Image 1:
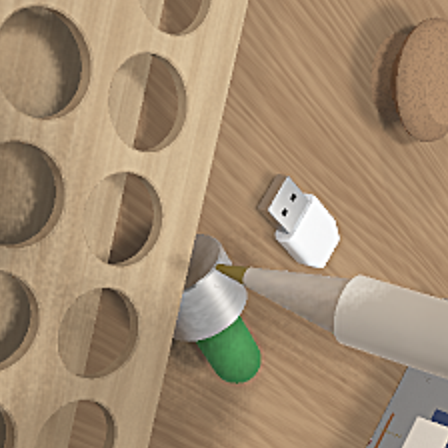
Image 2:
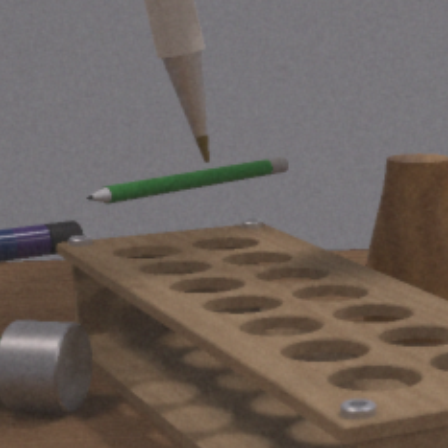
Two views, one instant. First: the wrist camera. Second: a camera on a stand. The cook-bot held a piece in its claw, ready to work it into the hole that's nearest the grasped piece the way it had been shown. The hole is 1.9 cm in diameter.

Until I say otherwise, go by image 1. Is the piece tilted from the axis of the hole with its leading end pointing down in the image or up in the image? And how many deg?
1° up
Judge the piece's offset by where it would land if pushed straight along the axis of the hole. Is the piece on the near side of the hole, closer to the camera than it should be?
Yes
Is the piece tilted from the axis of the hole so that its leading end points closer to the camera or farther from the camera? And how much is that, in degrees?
11° closer
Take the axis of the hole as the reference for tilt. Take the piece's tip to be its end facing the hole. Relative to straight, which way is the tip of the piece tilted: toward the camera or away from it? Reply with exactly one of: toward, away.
toward
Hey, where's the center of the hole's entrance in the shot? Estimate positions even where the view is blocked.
(125, 220)
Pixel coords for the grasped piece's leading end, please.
(217, 267)
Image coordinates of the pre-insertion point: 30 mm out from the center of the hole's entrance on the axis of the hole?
(229, 248)
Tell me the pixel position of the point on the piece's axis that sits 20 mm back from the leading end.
(311, 296)
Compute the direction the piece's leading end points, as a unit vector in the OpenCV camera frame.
[-0.88, -0.29, 0.38]
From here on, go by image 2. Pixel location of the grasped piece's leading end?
(207, 162)
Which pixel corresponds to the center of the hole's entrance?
(207, 284)
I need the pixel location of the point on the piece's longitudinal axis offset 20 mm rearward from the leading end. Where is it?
(189, 84)
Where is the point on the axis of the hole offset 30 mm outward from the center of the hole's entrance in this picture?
(202, 168)
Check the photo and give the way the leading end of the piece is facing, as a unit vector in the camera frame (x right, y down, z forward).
[0.18, 0.94, 0.30]
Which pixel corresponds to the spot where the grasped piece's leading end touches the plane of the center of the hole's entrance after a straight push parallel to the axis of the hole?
(212, 280)
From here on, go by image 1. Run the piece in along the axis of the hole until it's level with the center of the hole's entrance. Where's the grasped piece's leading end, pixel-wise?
(110, 236)
